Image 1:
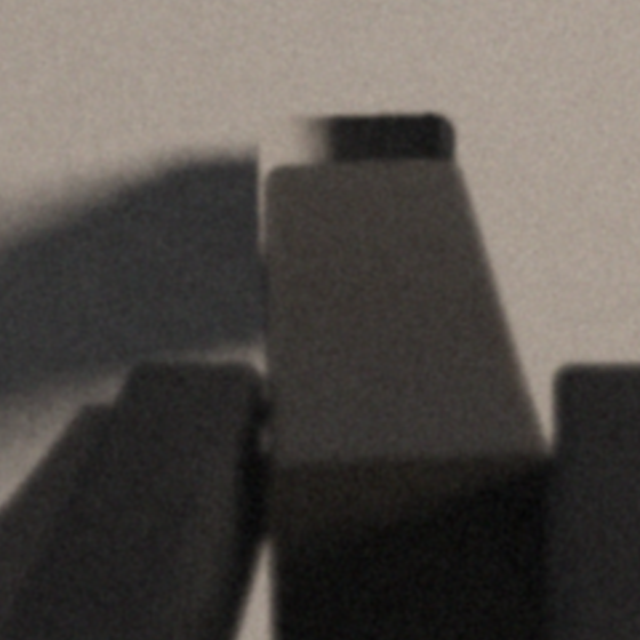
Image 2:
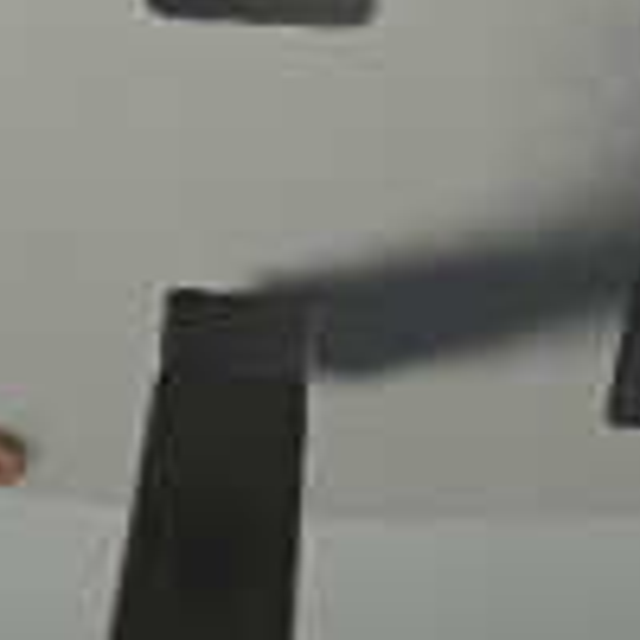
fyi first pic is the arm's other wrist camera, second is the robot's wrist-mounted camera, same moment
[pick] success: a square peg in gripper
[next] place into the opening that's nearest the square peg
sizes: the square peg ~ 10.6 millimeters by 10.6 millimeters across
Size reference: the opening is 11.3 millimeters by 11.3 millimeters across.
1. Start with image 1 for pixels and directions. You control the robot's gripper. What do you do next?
It's lined up and straight, so slide it straight in.
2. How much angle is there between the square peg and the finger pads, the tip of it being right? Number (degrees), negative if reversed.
-7
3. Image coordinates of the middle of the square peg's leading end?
(365, 258)
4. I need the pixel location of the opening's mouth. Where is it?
(358, 210)
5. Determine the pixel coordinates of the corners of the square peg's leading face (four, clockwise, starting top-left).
(263, 165), (464, 158), (465, 348), (268, 356)
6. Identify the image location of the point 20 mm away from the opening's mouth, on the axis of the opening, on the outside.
(374, 322)
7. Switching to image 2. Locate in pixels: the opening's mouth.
(236, 344)
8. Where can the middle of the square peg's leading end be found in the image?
(227, 425)
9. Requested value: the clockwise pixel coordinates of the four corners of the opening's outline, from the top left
(163, 286), (318, 295), (307, 397), (158, 388)
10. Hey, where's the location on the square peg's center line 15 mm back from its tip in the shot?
(210, 575)
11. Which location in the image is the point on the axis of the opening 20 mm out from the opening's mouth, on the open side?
(215, 529)
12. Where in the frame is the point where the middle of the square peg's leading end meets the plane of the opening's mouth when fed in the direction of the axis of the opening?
(236, 344)
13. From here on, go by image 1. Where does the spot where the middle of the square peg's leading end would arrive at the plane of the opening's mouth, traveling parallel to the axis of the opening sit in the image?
(358, 210)
